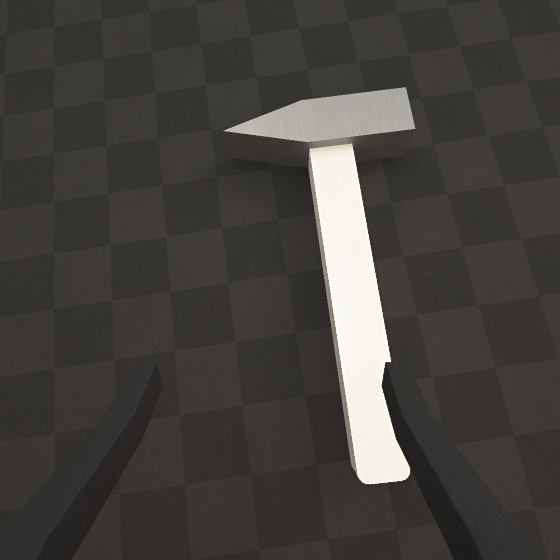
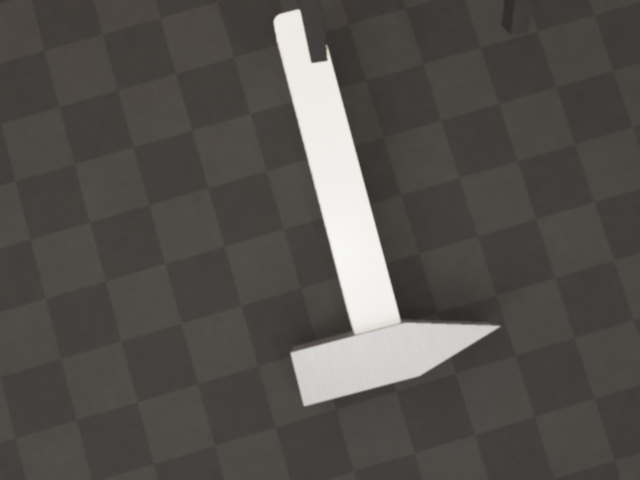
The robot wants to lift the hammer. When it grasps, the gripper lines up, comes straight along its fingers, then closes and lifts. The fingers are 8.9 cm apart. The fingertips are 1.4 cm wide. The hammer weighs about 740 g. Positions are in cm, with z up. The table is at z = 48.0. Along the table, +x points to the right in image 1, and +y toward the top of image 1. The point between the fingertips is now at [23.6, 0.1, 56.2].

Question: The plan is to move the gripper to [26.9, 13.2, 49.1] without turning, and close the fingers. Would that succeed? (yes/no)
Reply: yes
